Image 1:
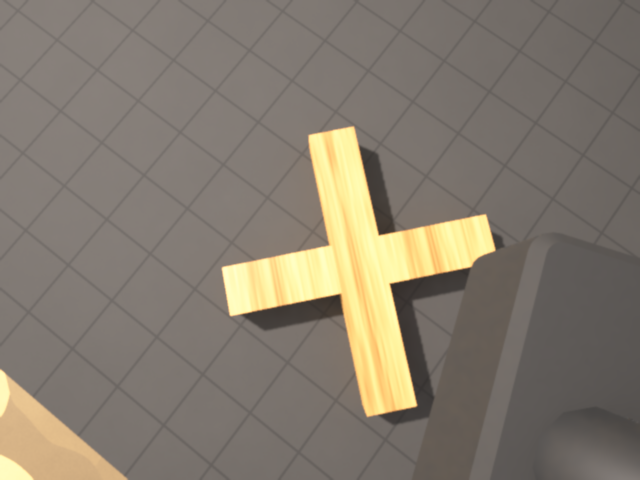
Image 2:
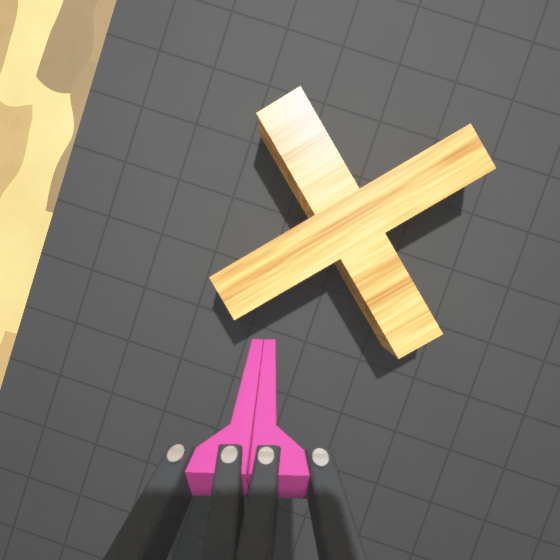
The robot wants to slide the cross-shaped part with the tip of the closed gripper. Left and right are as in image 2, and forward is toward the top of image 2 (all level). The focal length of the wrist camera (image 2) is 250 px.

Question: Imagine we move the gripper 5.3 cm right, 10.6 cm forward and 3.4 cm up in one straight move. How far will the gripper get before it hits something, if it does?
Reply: All the way

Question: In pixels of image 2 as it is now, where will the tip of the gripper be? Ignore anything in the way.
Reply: (415, 61)

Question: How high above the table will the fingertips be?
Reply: 4.7 cm
